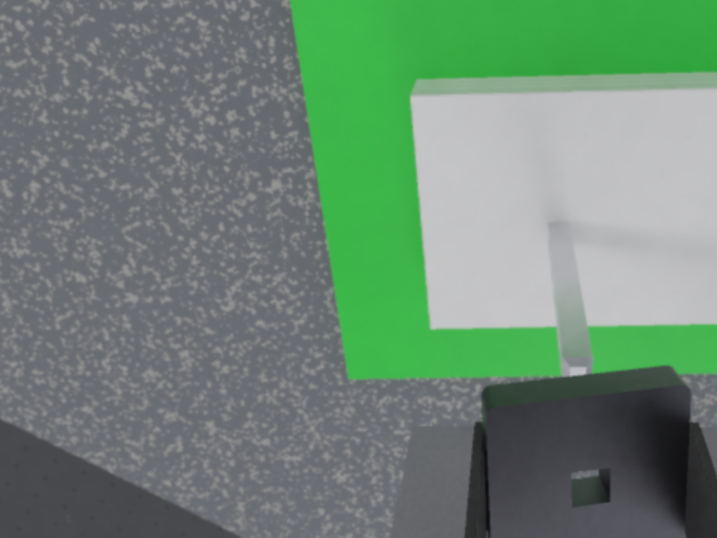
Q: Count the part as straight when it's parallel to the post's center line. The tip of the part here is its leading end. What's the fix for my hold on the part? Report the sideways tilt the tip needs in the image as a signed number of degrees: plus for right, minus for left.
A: 11°
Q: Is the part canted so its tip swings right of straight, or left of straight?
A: Left
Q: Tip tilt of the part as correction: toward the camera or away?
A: As correction, the tip should be tilted 10° toward the camera.
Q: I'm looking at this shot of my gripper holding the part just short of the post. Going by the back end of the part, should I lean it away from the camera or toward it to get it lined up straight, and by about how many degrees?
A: Away from the camera, 10°
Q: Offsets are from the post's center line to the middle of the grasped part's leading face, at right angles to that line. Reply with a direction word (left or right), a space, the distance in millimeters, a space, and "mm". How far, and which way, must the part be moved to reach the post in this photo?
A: right 2 mm
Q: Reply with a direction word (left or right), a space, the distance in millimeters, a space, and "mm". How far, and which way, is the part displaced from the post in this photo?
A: left 2 mm
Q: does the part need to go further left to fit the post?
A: no
